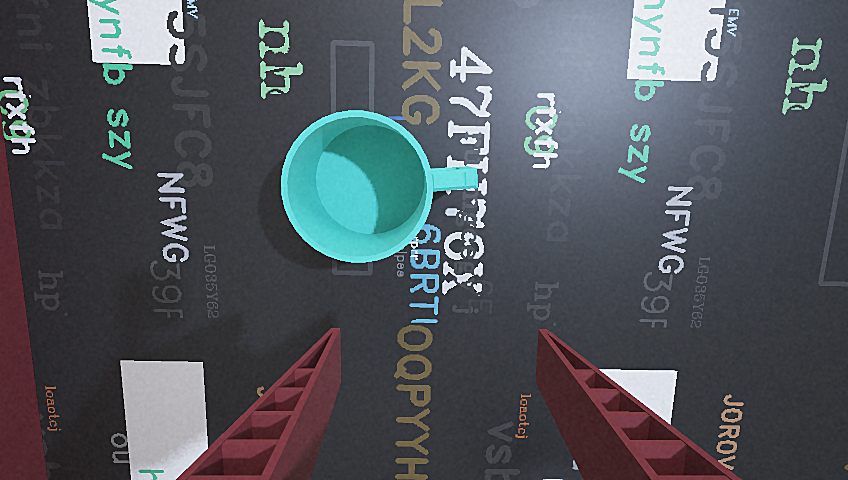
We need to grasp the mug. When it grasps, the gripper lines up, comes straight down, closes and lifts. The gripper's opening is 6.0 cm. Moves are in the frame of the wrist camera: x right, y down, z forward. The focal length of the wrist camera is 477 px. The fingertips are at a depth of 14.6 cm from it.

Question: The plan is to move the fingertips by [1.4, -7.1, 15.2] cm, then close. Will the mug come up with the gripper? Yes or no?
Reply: Yes

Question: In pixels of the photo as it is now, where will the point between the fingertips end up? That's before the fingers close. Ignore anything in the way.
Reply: [453, 182]

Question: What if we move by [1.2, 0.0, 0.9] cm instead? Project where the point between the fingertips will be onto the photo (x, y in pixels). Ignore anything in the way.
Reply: [476, 348]

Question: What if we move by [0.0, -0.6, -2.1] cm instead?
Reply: [441, 351]
